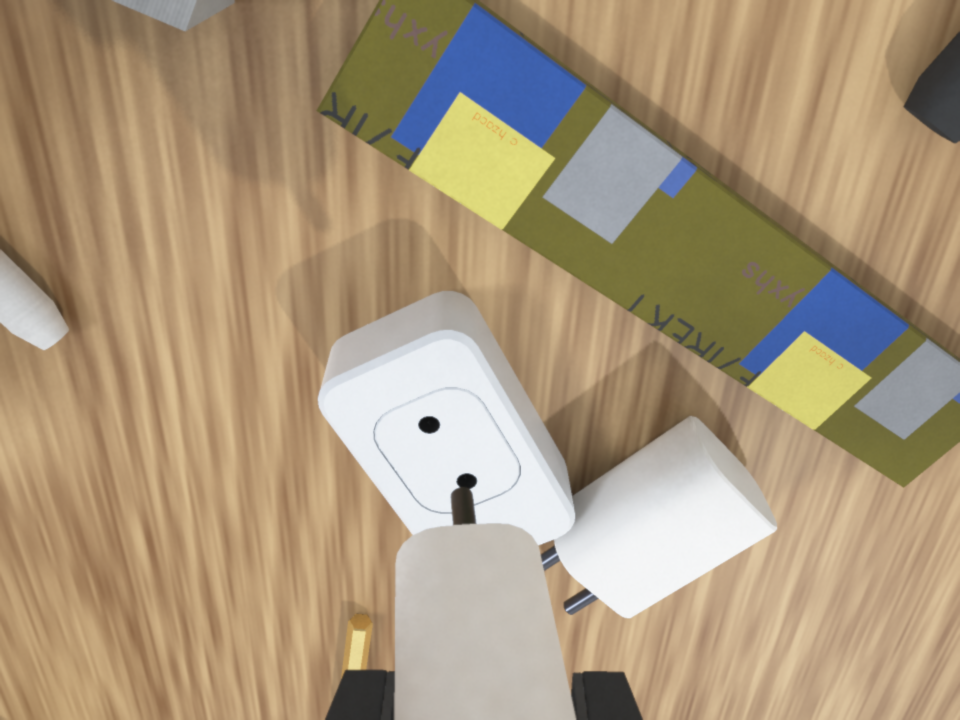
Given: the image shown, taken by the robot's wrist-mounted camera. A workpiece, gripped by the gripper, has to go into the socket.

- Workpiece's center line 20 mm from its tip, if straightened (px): (462, 612)
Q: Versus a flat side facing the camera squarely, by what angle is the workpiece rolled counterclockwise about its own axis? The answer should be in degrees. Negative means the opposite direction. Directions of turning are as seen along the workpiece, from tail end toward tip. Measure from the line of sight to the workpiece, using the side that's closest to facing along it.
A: -4
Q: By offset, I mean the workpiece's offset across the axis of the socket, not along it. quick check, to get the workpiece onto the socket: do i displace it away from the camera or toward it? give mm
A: away from the camera, 6.9 mm
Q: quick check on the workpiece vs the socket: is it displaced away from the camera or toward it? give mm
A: toward the camera, 6.9 mm
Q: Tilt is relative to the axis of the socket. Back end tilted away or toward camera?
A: toward
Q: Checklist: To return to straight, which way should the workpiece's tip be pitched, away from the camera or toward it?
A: The tip should be pitched 2° toward the camera.
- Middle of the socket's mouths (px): (448, 453)
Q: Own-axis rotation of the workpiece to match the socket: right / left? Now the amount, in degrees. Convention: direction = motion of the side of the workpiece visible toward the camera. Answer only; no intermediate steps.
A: 27° left
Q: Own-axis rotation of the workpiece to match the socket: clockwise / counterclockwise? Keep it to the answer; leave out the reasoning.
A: Counterclockwise
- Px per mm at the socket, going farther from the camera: 3.4
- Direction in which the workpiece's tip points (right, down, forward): [-0.09, -0.50, 0.86]
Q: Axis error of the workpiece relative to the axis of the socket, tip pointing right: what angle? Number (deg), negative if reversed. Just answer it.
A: -4
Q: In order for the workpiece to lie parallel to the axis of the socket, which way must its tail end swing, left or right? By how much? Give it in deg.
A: 4° left
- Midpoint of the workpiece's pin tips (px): (462, 532)
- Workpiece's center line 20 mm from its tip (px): (469, 610)
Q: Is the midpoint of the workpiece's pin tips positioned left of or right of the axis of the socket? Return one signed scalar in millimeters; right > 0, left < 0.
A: 3.0
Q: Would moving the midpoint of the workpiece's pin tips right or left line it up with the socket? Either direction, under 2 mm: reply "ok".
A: Left
